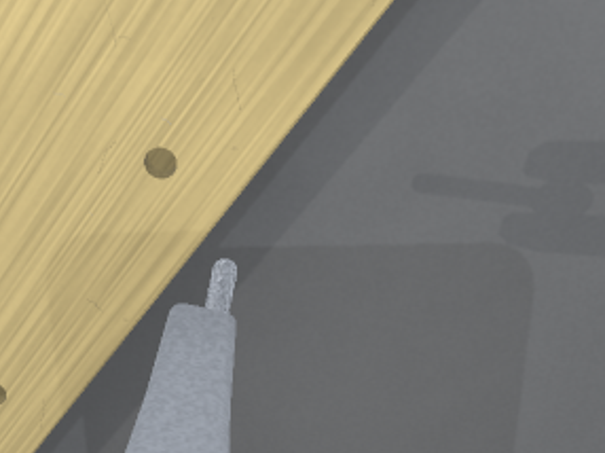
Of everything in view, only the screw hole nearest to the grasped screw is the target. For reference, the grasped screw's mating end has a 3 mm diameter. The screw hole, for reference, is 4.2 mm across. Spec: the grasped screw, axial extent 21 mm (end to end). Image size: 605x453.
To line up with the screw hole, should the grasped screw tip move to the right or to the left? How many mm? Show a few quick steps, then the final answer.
Tip at (225,268), screw hole at (160,163)
Gap along the axis ≈ 9.8 mm
Pushed straight in, it lands at (233,230)
Its miss has a component of 88.9 px to the right
Scale that way ≈ 7.89 px/mm
Offset = 88.9 / 7.89 = 11.3 mm
Answer: Left, 11.3 mm
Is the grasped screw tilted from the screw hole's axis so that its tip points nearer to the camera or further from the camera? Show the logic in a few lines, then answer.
If it were straight, the grasped screw would be seen about 30° from end-on
It's seen about 36° from end-on
Its rear end leans 36 - 30 = 6° further from the camera, so its tip points nearer to the camera
Answer: Nearer
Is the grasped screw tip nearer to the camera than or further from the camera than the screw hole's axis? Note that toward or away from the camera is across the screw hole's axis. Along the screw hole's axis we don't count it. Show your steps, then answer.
Tip at (225,268), screw hole at (160,163)
Gap along the axis ≈ 9.8 mm
Pushed straight in, it lands at (233,230)
Its miss has a component of 44.1 px further from the camera
Scale that way ≈ 7.13 px/mm
Offset = 44.1 / 7.13 = 6.2 mm
Answer: Further
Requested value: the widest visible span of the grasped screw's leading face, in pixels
25 px
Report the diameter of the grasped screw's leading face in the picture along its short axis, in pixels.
20 px
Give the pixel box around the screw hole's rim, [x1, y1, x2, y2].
[143, 147, 177, 178]
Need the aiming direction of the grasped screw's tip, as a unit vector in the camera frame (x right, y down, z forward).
[0.14, -0.65, 0.75]
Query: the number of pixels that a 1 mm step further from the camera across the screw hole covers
7.3
